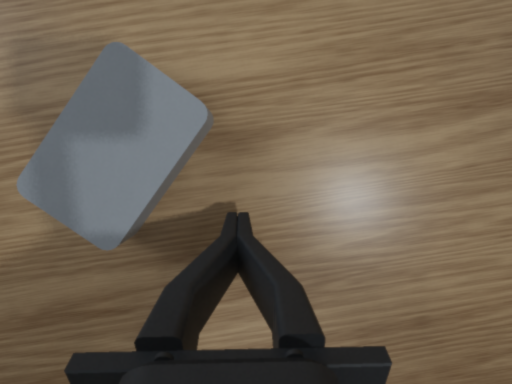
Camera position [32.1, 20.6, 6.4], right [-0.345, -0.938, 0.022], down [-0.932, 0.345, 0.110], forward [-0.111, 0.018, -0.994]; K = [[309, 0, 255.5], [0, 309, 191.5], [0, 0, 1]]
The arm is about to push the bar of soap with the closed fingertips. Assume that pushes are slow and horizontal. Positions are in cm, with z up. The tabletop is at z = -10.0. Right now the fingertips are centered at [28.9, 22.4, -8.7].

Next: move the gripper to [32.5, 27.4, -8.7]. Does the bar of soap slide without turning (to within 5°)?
No.

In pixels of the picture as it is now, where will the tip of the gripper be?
[115, 198]

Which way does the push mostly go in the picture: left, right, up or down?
left
